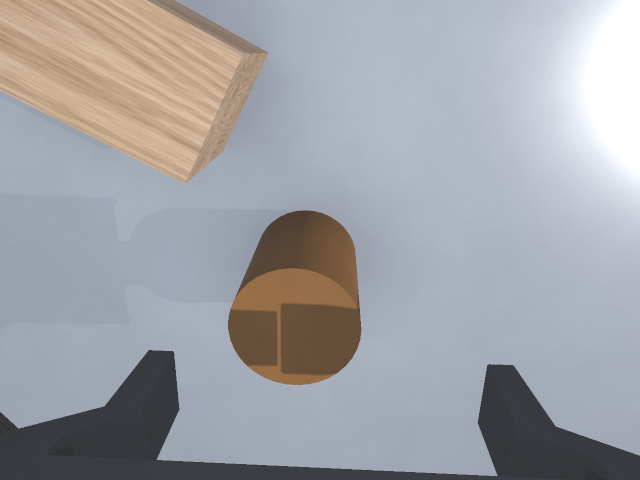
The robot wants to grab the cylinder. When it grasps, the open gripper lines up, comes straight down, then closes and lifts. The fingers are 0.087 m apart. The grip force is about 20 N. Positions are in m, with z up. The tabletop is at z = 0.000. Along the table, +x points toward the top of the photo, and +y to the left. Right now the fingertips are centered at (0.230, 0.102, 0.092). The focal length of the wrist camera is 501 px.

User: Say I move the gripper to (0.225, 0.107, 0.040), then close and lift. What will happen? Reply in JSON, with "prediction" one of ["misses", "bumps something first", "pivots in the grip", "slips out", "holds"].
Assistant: {"prediction": "holds"}
